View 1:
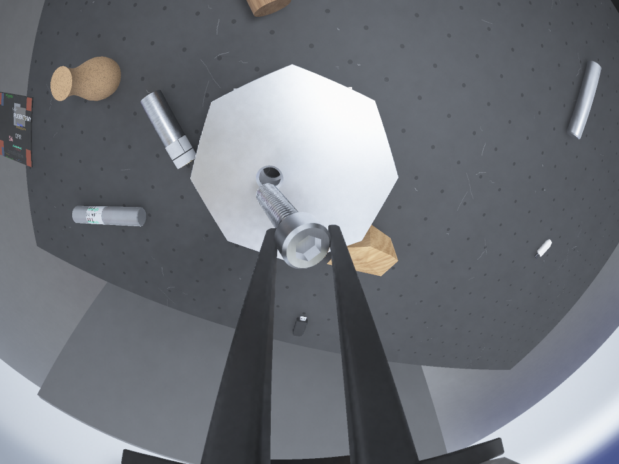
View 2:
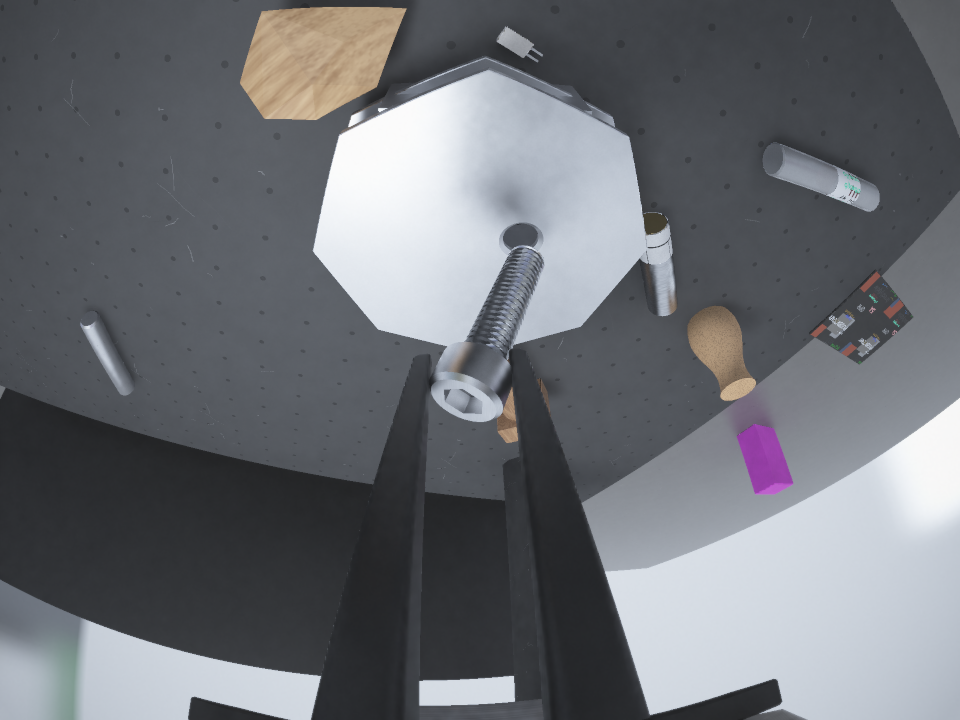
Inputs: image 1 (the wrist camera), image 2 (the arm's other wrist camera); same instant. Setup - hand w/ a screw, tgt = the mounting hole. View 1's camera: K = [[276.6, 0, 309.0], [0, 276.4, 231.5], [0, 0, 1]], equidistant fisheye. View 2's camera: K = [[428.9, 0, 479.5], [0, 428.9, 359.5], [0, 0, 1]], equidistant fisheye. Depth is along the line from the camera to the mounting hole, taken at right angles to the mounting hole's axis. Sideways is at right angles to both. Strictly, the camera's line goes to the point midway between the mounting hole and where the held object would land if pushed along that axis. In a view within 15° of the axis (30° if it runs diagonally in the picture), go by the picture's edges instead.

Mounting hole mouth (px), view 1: (269, 178)
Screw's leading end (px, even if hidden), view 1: (266, 193)
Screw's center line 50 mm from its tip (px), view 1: (291, 226)
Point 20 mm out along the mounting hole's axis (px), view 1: (266, 188)
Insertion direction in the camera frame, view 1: [-0.02, -0.51, 0.86]
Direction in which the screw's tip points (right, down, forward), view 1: [-0.39, -0.46, 0.80]
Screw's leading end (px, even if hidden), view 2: (527, 259)
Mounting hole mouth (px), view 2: (521, 240)
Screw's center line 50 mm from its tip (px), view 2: (487, 347)
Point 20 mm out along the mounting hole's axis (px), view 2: (526, 269)
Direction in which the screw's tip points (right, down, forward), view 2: [0.34, -0.74, 0.58]
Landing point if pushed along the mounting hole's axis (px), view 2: (521, 233)
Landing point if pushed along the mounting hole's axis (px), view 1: (269, 184)
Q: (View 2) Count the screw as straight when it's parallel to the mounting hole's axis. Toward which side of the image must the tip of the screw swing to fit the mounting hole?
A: Left
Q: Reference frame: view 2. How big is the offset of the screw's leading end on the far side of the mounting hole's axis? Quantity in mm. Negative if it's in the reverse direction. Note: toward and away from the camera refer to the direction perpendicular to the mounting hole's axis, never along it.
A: -4.2
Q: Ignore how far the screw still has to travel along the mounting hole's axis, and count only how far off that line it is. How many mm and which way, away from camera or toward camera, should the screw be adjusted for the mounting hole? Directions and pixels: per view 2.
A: 4.2 mm away from the camera.
